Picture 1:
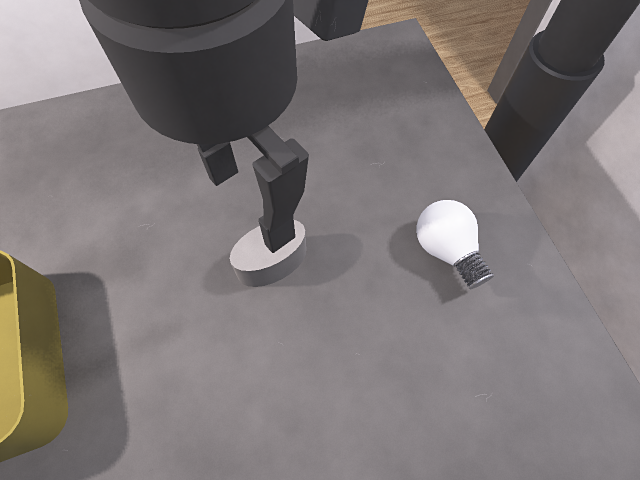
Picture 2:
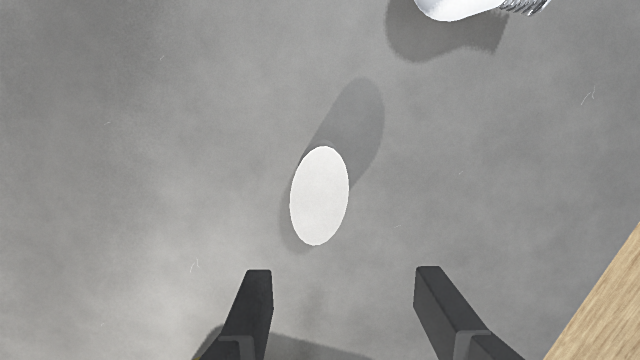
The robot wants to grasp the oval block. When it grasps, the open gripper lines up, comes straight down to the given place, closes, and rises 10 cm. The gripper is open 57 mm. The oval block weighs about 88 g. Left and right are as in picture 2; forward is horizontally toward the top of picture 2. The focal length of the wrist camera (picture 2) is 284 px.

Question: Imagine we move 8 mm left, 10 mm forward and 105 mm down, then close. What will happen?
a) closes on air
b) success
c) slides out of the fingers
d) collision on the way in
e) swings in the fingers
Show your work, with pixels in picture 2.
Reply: Open fingertips: (281, 191) and (357, 190)
Their height above the table: 27 mm
Way in: clear.
The fingers overlap it by 15 mm from their tips.
Width at the pads: 41 mm
Once gripped, the pads press on it head-on.
Weight: about 88 g
Center of mass: (318, 189), 1 mm horizontally from the middle of where it's gripped
The pads can hold that.
Answer: b
